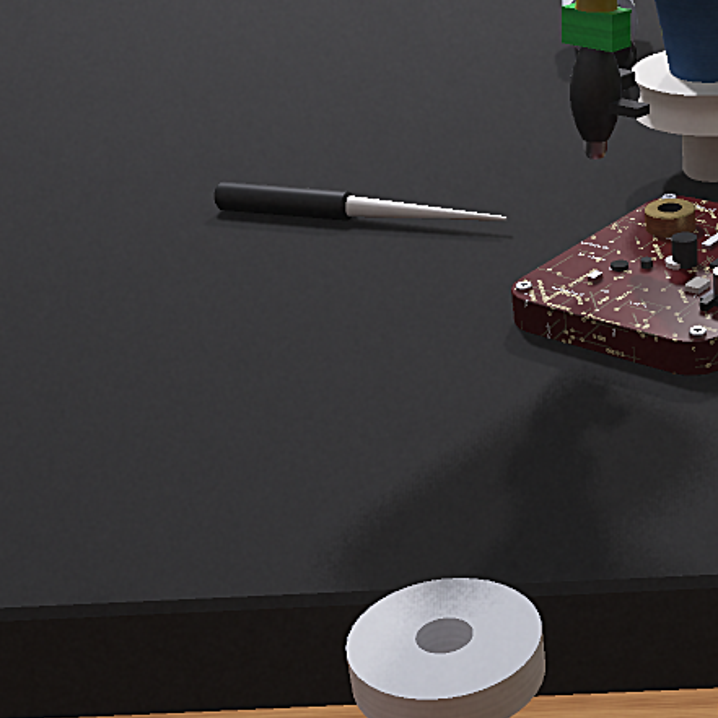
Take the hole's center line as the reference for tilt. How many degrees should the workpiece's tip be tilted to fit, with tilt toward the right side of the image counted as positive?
4°

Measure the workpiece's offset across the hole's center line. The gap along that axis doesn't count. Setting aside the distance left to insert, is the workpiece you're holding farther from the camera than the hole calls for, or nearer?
Nearer

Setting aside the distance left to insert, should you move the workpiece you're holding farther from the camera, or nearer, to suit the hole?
Farther

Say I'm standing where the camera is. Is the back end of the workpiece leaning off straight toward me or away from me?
Away

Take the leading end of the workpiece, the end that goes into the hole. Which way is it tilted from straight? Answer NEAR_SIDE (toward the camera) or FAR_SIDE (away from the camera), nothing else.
NEAR_SIDE

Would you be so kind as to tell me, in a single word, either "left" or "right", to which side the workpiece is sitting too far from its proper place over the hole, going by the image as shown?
left

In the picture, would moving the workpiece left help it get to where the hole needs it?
No

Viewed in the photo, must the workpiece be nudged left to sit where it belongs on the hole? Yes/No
No
